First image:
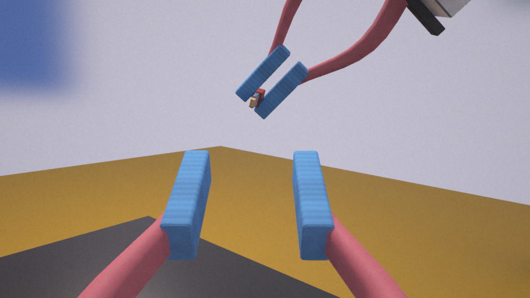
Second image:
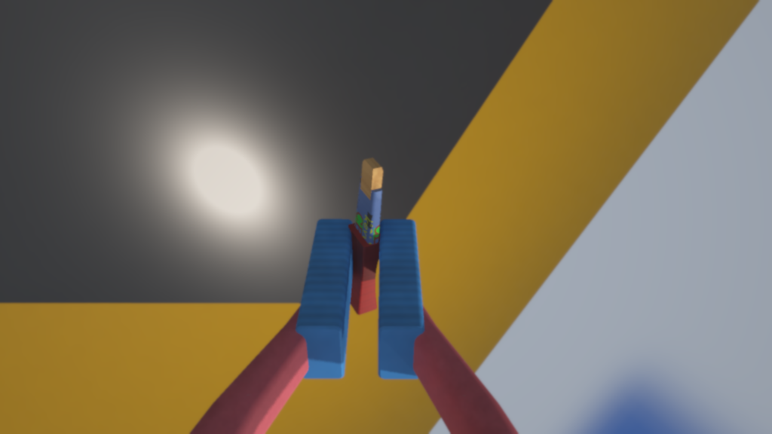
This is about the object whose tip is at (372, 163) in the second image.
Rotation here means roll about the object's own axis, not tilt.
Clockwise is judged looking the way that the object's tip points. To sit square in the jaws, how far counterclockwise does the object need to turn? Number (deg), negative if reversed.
+29
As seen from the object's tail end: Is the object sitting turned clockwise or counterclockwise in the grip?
clockwise
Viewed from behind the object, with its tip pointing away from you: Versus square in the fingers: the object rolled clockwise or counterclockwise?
clockwise
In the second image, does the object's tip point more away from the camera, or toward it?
toward
